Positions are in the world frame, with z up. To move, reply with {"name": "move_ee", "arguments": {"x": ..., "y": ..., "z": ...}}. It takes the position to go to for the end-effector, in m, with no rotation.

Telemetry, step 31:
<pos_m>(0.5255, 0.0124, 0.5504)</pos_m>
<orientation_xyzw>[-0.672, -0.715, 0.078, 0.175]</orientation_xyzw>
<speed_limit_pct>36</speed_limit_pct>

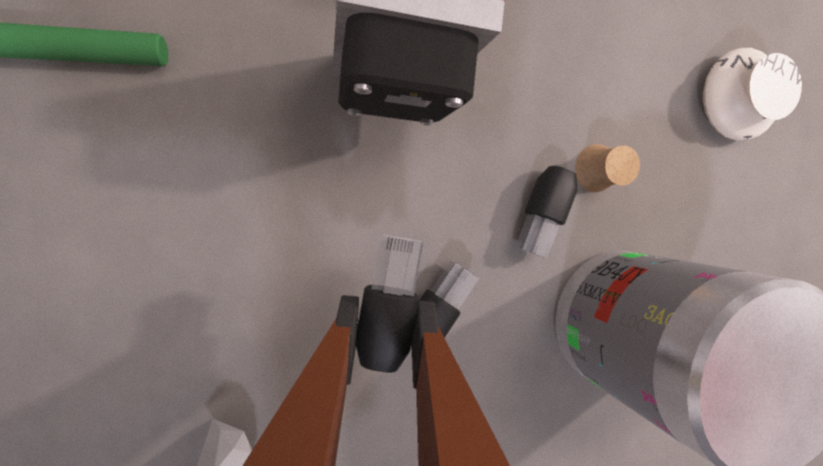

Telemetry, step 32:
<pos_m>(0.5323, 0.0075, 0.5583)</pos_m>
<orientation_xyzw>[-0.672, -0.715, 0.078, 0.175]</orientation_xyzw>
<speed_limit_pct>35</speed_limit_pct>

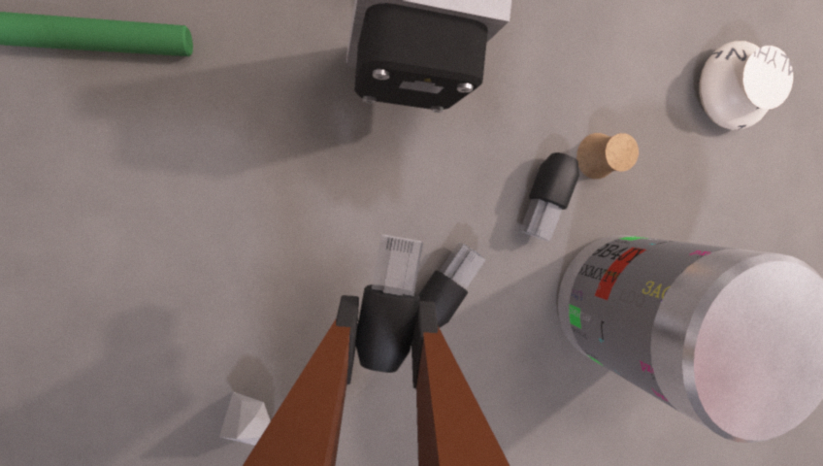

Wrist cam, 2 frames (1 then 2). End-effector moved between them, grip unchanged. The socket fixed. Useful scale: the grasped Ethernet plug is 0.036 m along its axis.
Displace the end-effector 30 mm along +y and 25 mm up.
{"name": "move_ee", "arguments": {"x": 0.5323, "y": 0.0375, "z": 0.5833}}
